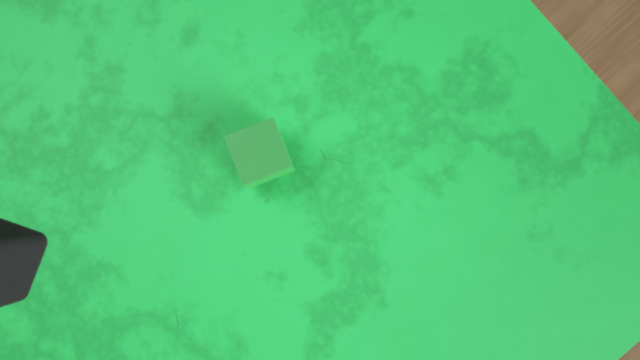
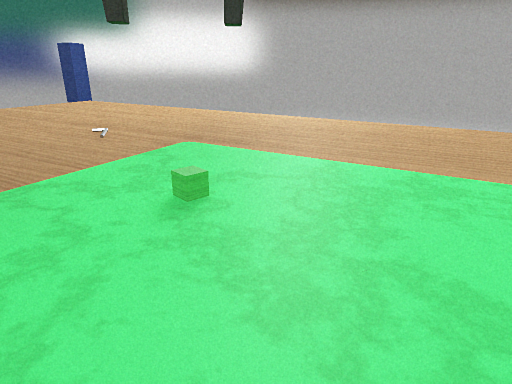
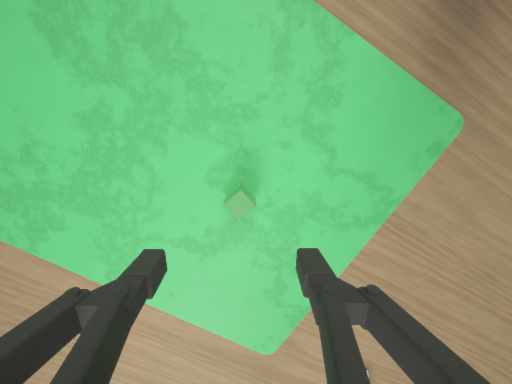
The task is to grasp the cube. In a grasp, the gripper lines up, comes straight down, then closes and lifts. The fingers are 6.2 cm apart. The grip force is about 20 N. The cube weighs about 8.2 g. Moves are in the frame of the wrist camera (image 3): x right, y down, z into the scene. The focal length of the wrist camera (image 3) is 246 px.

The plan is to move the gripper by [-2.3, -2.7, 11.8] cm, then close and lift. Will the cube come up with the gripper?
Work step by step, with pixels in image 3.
Open fingertips: [187, 198] and [252, 197]
Their height above the table: 0.3 cm
Way in: a finger hits the cube at [253, 203].
Answer: No.
